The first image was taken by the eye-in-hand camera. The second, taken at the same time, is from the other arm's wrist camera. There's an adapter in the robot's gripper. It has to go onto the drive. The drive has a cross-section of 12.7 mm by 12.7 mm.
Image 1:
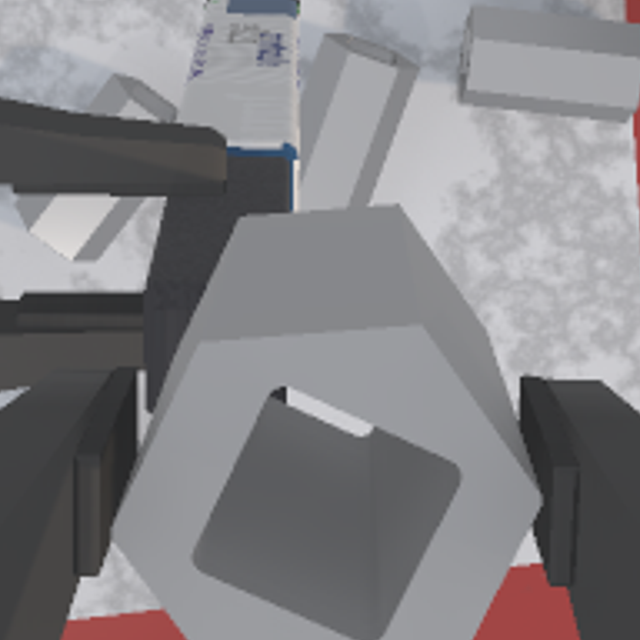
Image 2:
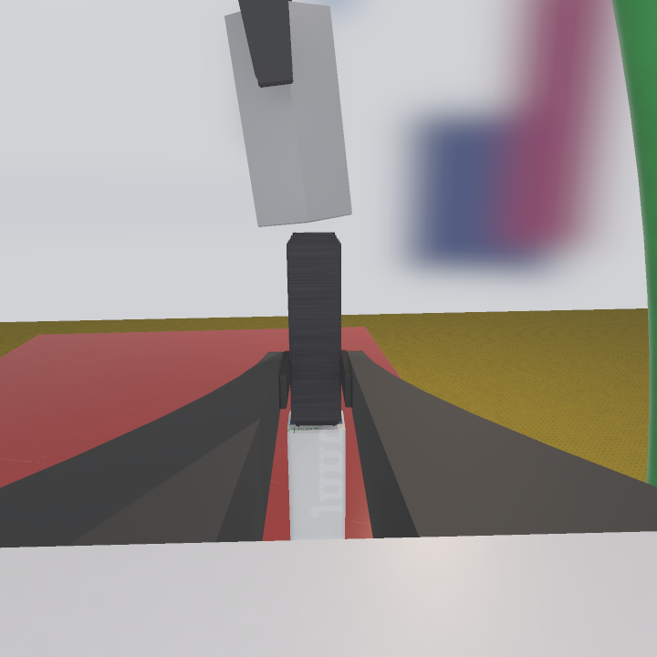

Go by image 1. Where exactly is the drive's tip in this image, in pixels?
(214, 357)

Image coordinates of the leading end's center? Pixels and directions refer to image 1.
(330, 343)

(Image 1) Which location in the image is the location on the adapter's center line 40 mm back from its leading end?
(327, 488)

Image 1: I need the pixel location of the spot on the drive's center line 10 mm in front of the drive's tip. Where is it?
(209, 400)

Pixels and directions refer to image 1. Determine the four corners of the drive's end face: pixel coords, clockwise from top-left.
(154, 300), (275, 302), (273, 414), (155, 412)

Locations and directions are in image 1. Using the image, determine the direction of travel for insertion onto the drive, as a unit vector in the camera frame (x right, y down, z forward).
[-0.04, -0.30, 0.95]

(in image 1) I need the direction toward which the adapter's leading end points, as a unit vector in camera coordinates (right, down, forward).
[-0.02, -0.19, 0.98]

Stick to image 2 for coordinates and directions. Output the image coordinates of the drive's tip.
(313, 233)

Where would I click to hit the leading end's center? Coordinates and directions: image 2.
(303, 219)

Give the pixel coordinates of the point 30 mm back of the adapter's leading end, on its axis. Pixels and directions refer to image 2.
(286, 93)

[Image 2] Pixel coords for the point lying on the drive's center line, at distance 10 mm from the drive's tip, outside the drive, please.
(313, 190)

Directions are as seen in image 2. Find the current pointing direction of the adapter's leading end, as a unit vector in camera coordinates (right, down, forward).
[0.12, 0.95, 0.28]

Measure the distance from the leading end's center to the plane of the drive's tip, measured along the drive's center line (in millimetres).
2.9 mm

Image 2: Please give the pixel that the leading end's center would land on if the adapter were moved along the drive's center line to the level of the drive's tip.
(303, 230)

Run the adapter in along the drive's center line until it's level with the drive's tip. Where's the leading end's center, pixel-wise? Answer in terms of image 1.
(330, 331)

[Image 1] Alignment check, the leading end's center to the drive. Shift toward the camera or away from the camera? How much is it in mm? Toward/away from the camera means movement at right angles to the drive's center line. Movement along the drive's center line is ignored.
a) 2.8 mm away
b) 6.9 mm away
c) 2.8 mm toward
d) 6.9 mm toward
a

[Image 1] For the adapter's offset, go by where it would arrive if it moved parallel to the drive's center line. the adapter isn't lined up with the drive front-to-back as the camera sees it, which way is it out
forward, toward the camera

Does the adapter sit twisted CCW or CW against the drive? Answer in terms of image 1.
It sits twisted 24° CW.

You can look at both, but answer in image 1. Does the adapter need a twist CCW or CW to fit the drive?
It needs a 24° twist CCW.

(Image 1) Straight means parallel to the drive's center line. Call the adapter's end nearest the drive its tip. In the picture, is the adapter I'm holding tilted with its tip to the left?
No

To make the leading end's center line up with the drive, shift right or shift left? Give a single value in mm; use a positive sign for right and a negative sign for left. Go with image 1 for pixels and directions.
-10.0

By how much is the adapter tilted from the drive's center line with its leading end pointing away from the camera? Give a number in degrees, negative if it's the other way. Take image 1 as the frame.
+7

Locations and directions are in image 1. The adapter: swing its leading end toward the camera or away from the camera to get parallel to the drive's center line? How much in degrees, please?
toward, 7 degrees

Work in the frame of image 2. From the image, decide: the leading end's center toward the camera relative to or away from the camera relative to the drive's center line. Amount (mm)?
away, 10.1 mm

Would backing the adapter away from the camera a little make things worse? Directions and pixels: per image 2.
Yes

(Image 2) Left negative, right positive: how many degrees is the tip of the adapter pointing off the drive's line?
7°

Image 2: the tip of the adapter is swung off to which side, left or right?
right
